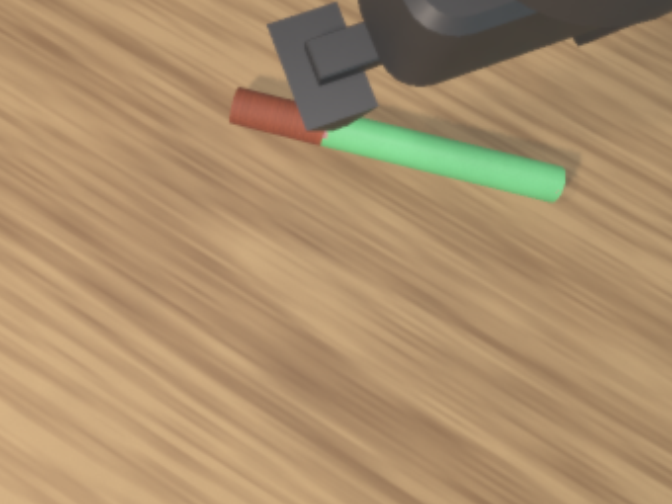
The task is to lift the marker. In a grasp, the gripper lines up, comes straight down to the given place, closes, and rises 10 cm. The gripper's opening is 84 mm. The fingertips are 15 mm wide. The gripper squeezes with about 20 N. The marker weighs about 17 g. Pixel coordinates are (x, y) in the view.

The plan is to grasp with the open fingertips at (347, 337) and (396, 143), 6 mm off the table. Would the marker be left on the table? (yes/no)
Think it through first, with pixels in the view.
Way in: a finger hits the marker at (415, 141).
Answer: yes
